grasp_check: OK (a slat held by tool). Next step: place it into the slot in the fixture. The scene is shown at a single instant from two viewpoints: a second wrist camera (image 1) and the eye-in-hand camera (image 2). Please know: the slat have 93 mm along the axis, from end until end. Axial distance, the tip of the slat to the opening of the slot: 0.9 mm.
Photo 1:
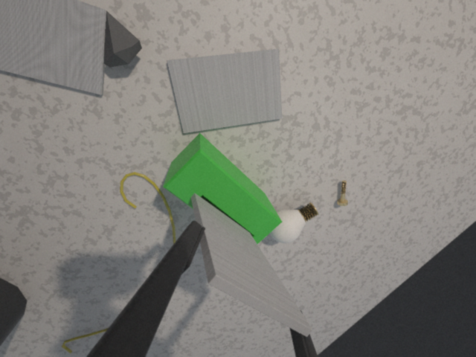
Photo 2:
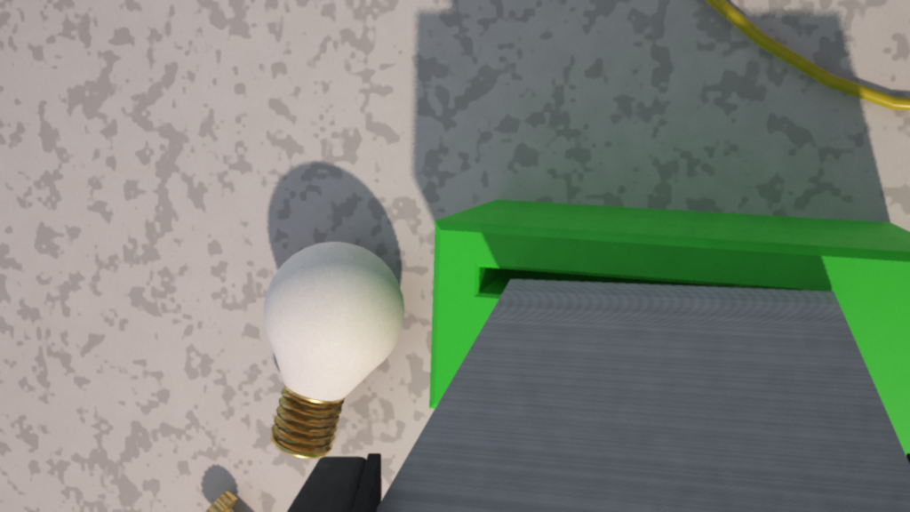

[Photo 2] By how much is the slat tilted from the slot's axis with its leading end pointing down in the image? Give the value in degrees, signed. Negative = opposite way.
-9
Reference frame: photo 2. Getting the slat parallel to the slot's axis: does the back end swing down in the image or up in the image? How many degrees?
Up, 9°
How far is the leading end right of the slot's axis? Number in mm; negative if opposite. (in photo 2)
+6.4
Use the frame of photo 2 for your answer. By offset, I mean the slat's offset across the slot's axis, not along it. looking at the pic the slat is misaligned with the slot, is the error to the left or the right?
to the right
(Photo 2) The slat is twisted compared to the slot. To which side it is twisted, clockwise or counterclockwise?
Counterclockwise
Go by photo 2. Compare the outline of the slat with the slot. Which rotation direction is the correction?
Clockwise
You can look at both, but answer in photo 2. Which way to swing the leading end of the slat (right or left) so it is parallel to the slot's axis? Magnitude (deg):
Right, 1°
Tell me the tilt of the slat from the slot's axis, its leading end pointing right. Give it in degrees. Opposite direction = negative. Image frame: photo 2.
-1
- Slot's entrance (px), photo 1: (227, 219)
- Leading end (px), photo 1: (222, 216)
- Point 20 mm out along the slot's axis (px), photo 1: (231, 234)
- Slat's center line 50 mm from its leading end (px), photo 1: (238, 251)
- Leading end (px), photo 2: (664, 295)
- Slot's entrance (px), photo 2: (630, 293)
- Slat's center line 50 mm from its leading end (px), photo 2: (654, 419)
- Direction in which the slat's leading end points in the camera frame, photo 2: [0.25, -0.30, 0.92]
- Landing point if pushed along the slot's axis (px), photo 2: (665, 294)
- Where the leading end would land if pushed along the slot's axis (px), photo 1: (222, 215)
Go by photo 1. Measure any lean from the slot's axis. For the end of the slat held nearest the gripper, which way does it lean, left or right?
right
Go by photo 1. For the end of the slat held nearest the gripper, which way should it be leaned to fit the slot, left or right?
left
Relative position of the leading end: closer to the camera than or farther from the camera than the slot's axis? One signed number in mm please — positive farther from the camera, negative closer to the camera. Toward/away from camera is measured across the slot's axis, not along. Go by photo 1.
-5.0
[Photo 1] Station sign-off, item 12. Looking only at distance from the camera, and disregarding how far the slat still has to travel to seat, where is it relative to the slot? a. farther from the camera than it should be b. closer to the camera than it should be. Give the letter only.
b
